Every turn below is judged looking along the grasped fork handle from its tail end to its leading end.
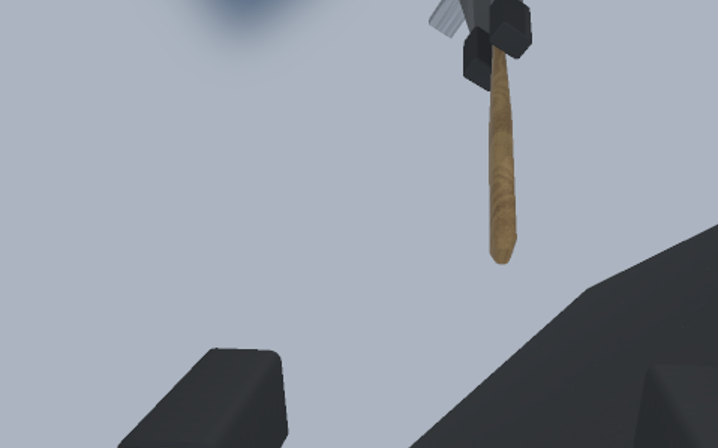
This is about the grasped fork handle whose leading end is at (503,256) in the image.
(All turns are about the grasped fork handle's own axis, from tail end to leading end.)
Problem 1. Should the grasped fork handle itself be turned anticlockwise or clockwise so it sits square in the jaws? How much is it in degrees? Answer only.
27° anticlockwise

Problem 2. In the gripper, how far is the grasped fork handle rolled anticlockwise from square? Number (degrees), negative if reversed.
-27
